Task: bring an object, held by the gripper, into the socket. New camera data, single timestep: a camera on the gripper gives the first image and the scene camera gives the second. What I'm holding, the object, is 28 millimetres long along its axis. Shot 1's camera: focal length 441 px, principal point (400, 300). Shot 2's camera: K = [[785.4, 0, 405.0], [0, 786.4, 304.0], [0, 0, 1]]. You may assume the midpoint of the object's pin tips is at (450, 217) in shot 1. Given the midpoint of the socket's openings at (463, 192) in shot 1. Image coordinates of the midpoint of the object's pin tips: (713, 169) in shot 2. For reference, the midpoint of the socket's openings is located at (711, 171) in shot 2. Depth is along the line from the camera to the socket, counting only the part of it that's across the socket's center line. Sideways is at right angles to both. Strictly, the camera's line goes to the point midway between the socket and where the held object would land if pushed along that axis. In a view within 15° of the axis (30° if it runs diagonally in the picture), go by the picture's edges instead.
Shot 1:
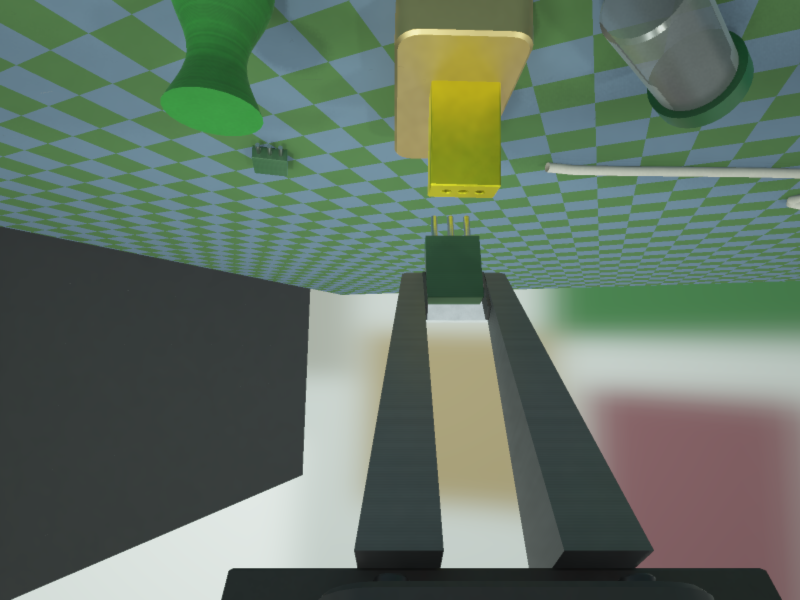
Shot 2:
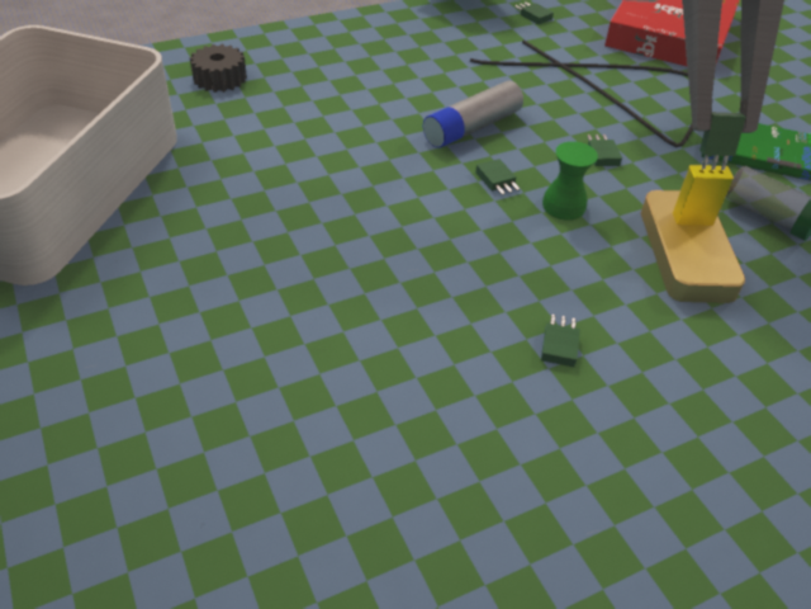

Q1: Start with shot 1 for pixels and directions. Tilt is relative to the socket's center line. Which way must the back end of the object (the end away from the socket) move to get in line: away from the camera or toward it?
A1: Away from the camera

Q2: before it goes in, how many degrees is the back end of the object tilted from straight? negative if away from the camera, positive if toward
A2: +16°

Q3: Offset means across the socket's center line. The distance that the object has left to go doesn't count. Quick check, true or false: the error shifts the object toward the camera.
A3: False

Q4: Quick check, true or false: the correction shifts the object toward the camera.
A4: True

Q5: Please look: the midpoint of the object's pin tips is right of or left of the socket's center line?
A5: left

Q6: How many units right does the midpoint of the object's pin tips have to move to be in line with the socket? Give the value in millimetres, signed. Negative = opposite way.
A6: 3.9
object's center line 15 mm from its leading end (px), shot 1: (452, 259)
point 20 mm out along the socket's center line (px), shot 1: (462, 257)
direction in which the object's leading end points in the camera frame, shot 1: [0.00, -0.93, 0.37]
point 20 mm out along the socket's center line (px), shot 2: (724, 138)
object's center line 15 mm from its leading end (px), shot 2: (720, 140)
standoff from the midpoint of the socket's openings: 6.0 mm
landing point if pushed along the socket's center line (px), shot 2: (709, 178)
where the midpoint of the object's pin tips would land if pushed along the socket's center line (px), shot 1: (450, 198)
